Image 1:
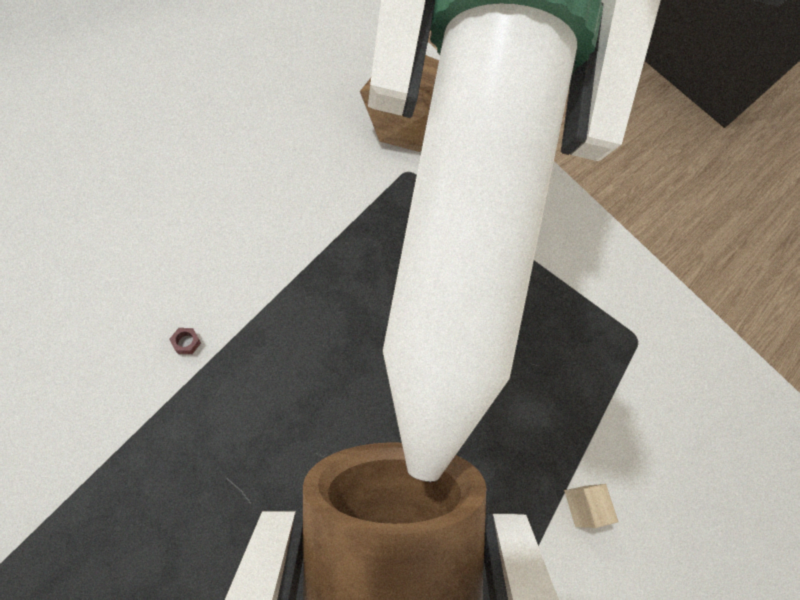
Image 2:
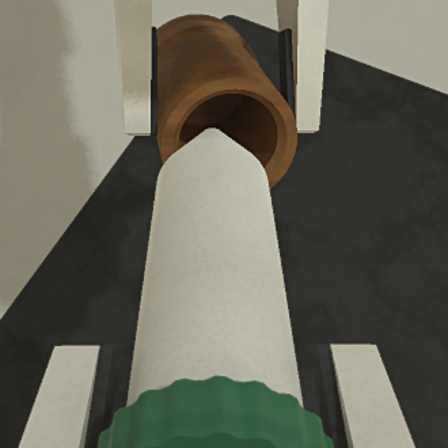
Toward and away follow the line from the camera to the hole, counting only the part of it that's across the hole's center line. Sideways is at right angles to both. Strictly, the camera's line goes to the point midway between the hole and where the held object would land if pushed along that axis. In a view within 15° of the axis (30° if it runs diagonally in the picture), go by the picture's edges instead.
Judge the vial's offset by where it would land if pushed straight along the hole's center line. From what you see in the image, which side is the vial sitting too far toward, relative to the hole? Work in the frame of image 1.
The right
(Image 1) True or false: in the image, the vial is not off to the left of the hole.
True
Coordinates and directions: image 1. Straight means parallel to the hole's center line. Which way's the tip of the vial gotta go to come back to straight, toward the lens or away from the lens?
Away
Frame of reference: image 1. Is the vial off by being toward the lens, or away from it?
Toward the lens, 3 mm.
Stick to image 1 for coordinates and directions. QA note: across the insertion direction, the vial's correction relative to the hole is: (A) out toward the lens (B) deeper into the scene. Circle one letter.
B
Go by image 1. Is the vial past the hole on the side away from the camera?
No
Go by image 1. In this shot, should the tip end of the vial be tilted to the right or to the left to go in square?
It should be tilted to the right.
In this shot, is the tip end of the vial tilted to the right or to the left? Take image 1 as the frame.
It's tilted to the left.
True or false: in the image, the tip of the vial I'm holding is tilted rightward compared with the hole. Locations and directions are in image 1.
False
